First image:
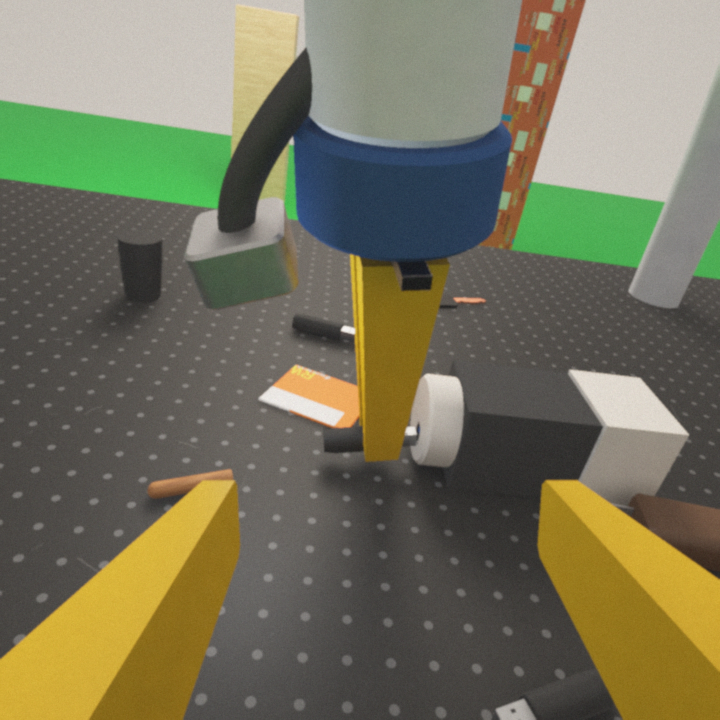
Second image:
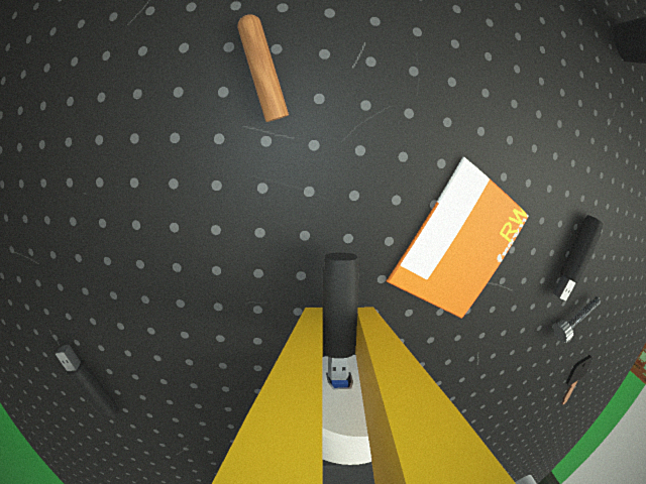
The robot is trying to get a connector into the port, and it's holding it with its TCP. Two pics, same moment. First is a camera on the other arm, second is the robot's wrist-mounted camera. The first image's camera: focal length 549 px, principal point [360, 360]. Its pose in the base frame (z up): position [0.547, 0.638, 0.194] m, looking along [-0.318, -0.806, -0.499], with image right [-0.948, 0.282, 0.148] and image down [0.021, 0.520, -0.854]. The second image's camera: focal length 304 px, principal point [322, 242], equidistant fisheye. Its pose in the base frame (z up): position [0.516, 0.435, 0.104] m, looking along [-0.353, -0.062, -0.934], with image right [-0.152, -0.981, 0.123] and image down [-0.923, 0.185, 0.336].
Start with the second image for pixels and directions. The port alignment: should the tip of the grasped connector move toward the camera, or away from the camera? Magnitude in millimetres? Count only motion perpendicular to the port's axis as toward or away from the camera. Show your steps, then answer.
The second image: tip at [338, 375], port at [340, 380]
The first image: tip at [415, 435], port at [418, 431]
Let g be the gap along the axis, d the offset away from the second image's camera, and s the offset to the right in the second image
s ≈ -1.2 mm
In the second image it looks 2.1 mm out along the axis: 0.72 g + 0.7 d = 2.1
In the first image it looks 1.2 mm out along the axis: 0.98 g + 0.17 d + 0.12 s = 1.2
Solving: g = 1.0 mm, d = 1.9 mm
Answer: toward, 1.9 mm
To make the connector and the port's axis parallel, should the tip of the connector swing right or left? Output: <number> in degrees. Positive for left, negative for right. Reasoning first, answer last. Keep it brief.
Tip at [338, 375]
30 mm back along its center line: [340, 307]
If it were straight, that would be at [350, 312]
The difference has a component of 11.0 px left
At about 2.86 px/mm, that's 11.0 / 2.86 = 3.8 mm
Its tail end leans asin(3.8 / 30) = 7° that way, so its tip points right
Answer: 7
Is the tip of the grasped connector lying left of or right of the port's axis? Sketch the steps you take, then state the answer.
Tip at [338, 375], port at [340, 380]
Gap along the axis ≈ 1.0 mm
Pushed straight in, it lands at [338, 376]
Its miss has a component of 3.0 px left
Scale that way ≈ 2.53 px/mm
Offset = 3.0 / 2.53 = 1.2 mm
Answer: left
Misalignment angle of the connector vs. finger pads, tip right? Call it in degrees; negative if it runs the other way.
0
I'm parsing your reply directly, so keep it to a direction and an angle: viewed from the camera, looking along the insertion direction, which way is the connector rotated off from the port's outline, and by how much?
clockwise 7°
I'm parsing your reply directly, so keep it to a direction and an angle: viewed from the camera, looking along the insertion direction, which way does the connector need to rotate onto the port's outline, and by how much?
counterclockwise 7°
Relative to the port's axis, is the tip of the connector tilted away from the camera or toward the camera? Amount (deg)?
toward, 6 deg
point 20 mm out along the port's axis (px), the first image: [380, 427]
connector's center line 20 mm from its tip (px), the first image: [378, 437]
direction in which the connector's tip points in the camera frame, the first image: [0.99, -0.05, 0.11]
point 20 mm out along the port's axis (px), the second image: [348, 341]
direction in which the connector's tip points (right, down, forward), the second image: [0.00, 0.98, 0.21]
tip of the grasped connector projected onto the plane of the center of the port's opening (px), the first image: [417, 435]
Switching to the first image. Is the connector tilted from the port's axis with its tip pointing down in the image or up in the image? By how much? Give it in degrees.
up, 9 deg
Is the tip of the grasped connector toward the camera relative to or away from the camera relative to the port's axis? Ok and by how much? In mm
away, 1.0 mm
